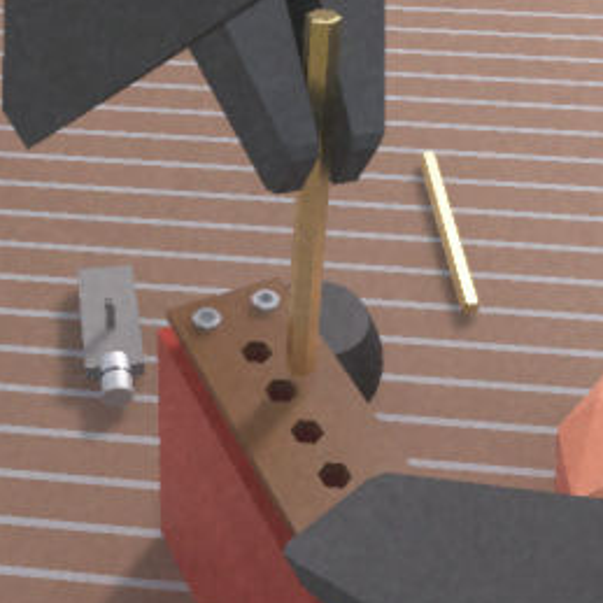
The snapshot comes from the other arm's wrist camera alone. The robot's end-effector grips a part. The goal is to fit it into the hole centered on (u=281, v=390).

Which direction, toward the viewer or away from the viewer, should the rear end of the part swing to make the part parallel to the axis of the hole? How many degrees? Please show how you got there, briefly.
Tip at (300, 368)
50 mm back along its center line: (317, 99)
If it were straight, that would be at (327, 133)
The difference has a component of 38.1 px away from the viewer
At about 4.22 px/mm, that's 38.1 / 4.22 = 9.0 mm
Its rear end leans asin(9.0 / 50) = 10° that way, so its tip points toward the viewer
So: 10° toward

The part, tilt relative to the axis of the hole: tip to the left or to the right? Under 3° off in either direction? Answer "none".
none

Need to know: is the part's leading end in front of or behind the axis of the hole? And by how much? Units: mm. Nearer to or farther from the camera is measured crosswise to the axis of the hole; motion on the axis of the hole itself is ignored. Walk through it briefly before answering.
Tip at (300, 368), hole at (281, 390)
Gap along the axis ≈ 2.2 mm
Pushed straight in, it lands at (299, 377)
Its miss has a component of 15.3 px away from the viewer
Scale that way ≈ 4.4 px/mm
Offset = 15.3 / 4.4 = 3.5 mm
So: 3.5 mm behind
